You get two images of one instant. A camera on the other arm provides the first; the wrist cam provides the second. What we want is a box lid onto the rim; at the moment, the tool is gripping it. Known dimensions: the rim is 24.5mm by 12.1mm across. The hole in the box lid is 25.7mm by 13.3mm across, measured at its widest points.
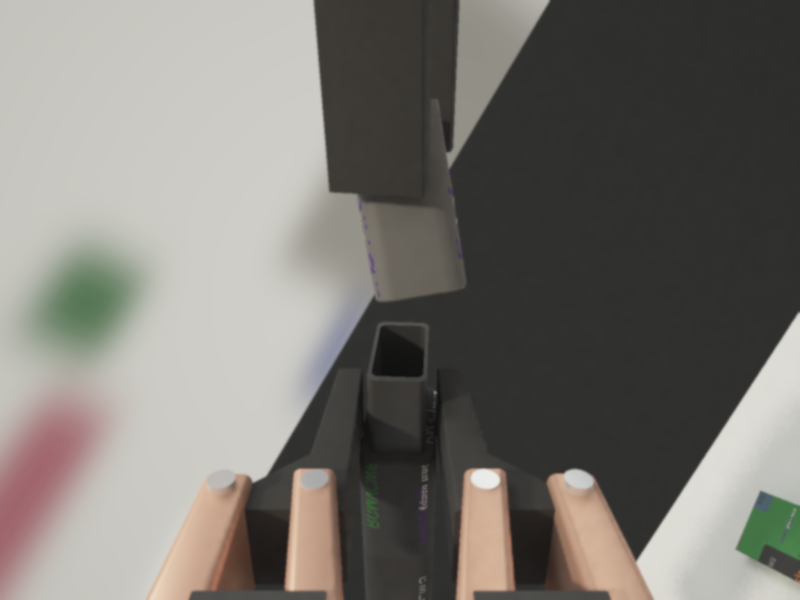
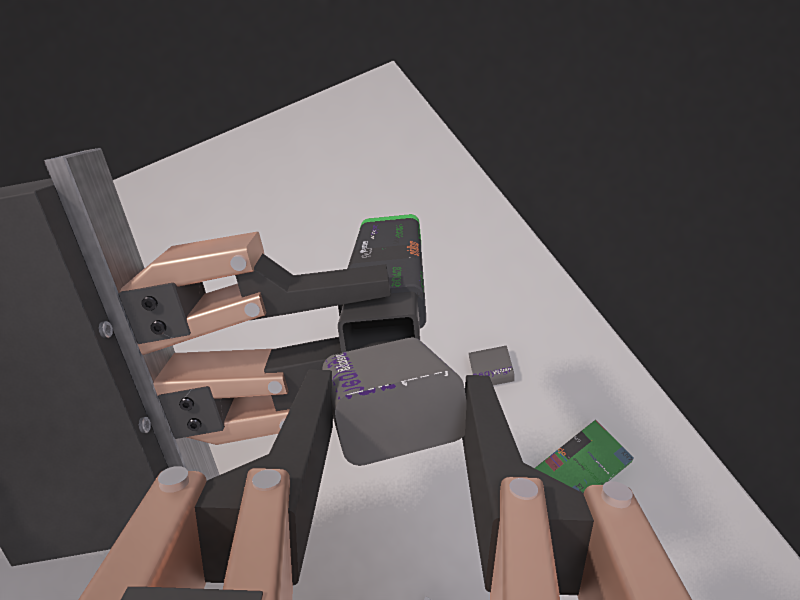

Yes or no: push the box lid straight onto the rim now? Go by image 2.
No. Swing the box lid's back end 12 deg to the left and 14 deg further from the camera, pivoting on its leading end. Turn it 2 deg clockwise, as seen from its back end. Move the box lid 1 mm to the left and 4 mm nearer to the camera. Then push it straight on.
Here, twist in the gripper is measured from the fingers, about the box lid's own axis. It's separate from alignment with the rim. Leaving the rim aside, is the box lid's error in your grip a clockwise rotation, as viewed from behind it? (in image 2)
No
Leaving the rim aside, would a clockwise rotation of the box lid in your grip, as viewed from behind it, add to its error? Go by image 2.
No
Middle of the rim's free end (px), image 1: (400, 349)
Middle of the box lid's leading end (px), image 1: (421, 283)
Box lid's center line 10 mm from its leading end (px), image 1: (413, 235)
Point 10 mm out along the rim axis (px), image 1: (400, 308)
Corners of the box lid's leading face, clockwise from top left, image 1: (386, 279), (459, 267), (468, 289), (373, 304)
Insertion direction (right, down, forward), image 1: [0.00, 0.90, 0.44]
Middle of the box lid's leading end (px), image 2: (377, 374)
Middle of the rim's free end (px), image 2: (379, 335)
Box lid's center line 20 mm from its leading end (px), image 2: (392, 398)
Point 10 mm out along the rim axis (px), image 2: (377, 350)
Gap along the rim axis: 16 mm
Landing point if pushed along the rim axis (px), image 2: (380, 348)
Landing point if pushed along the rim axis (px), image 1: (420, 350)
